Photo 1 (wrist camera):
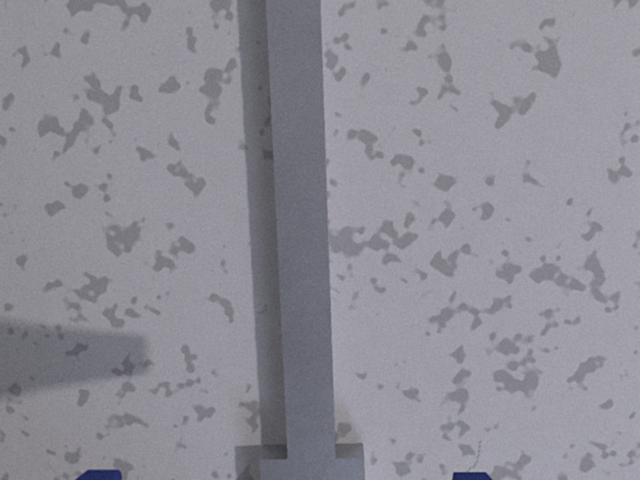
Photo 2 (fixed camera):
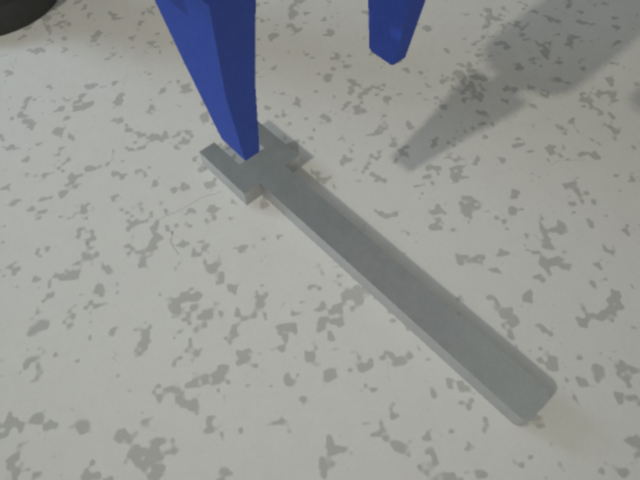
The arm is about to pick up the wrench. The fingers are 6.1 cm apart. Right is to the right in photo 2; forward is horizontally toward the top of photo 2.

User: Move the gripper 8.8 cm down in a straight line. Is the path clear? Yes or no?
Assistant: No
